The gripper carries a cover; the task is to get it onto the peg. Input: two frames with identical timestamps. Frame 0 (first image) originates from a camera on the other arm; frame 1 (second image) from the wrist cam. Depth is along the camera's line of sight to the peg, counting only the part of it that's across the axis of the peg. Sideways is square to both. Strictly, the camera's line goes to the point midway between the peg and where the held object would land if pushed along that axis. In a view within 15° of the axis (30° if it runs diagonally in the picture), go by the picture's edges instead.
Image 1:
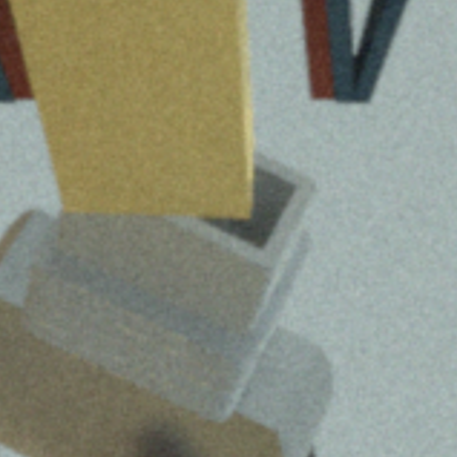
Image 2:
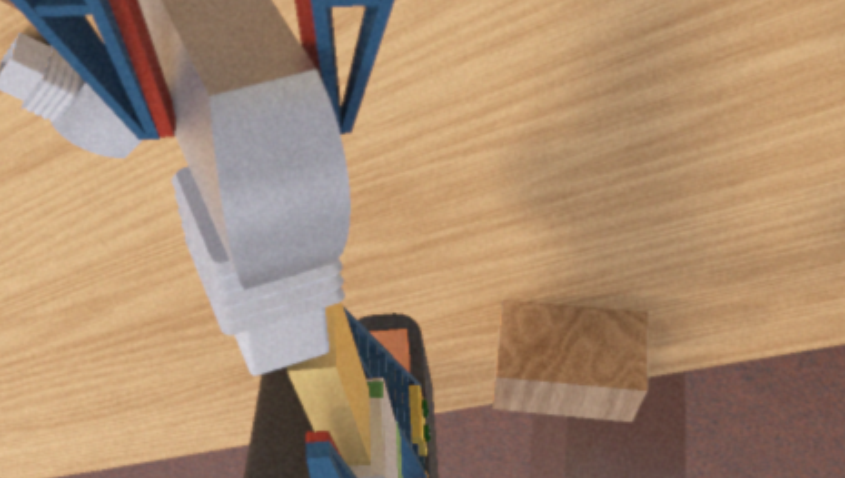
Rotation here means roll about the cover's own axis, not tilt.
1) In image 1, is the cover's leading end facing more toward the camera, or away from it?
Toward
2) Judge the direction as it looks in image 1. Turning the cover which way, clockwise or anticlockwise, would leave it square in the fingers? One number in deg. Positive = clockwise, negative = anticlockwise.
-22
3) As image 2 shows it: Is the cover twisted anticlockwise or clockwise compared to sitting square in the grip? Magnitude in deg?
Anticlockwise, 22 degrees
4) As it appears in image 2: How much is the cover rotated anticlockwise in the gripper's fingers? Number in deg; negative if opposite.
22
